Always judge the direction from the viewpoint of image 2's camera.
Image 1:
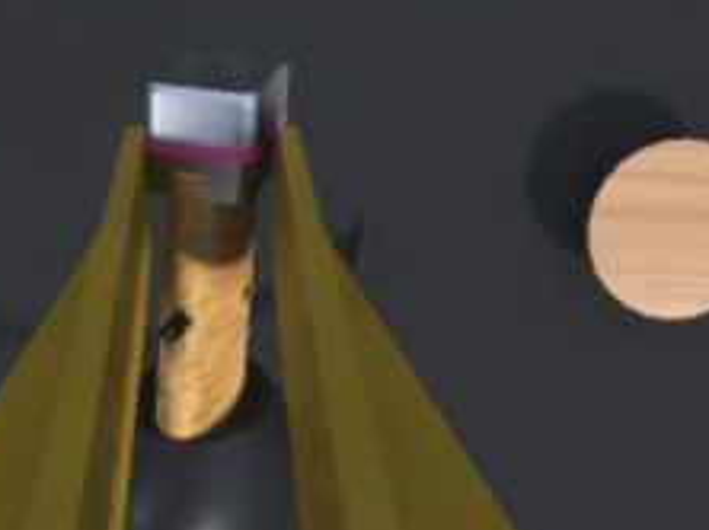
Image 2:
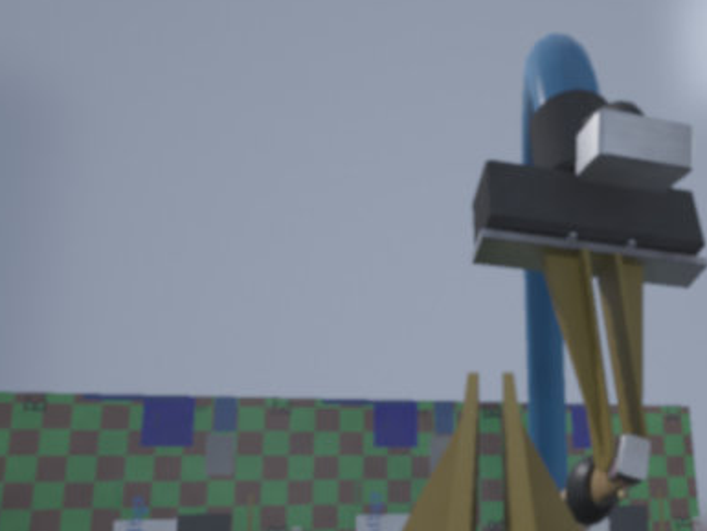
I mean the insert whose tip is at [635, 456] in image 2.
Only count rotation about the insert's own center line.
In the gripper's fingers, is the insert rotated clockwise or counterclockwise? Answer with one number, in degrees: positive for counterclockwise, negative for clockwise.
-16
